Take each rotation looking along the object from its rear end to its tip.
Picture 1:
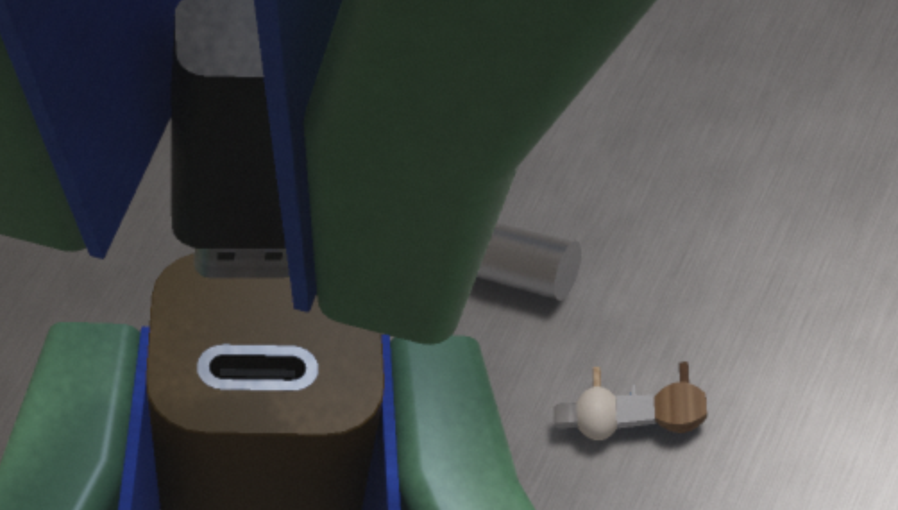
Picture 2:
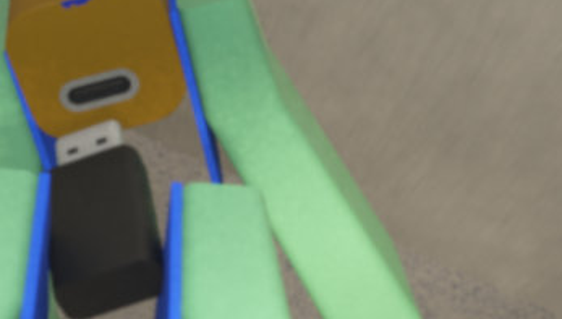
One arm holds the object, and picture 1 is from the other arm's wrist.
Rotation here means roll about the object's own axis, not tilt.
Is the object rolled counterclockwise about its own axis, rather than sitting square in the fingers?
Yes
